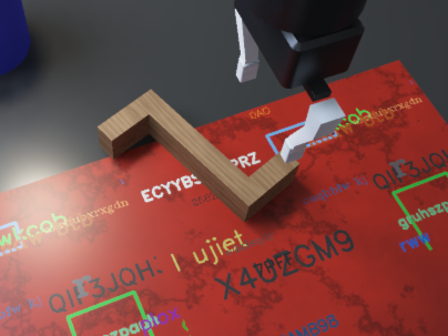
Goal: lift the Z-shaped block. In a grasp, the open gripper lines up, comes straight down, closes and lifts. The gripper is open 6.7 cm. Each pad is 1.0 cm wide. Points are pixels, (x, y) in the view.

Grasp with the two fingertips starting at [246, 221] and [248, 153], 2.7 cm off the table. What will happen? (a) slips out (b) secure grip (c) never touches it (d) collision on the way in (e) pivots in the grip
b
